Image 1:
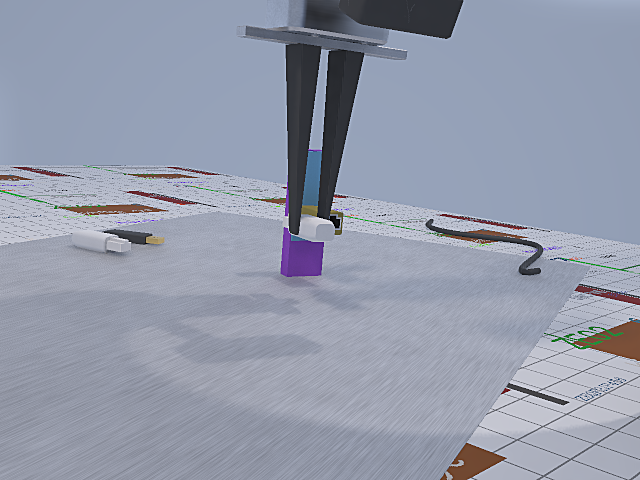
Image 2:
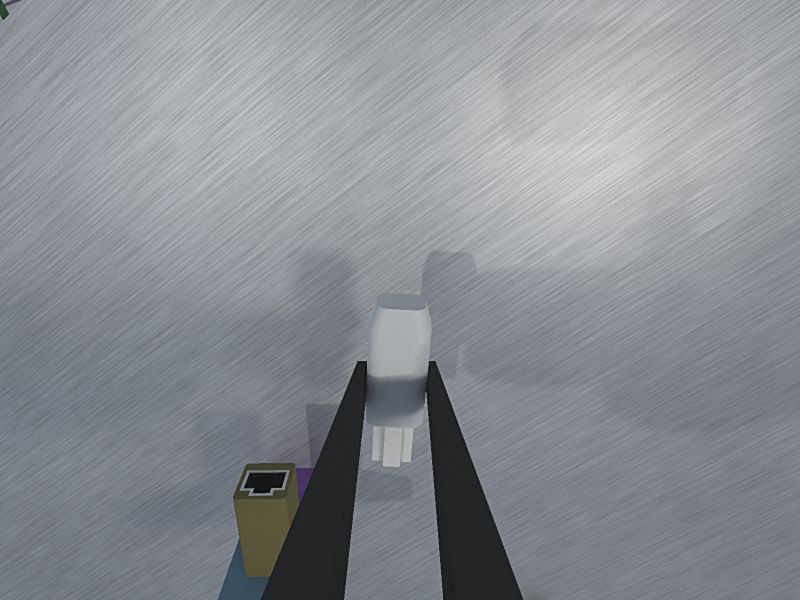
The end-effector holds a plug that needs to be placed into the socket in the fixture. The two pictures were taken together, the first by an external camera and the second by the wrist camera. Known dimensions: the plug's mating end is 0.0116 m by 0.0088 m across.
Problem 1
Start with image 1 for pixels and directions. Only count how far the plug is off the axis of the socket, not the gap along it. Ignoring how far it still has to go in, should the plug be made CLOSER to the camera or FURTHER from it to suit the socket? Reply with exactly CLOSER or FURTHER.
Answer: FURTHER
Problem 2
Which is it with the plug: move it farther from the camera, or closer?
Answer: Move it farther from the camera, 40.0 mm.
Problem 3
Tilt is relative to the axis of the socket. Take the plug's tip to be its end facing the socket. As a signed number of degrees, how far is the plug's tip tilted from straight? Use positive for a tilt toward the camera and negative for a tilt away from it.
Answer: -3.8°
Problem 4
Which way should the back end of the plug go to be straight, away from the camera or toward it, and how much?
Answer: Away from the camera, 3.8 degrees.
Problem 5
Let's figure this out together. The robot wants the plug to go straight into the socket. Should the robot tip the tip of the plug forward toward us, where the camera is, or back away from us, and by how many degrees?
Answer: Forward toward us, 3.8 degrees.
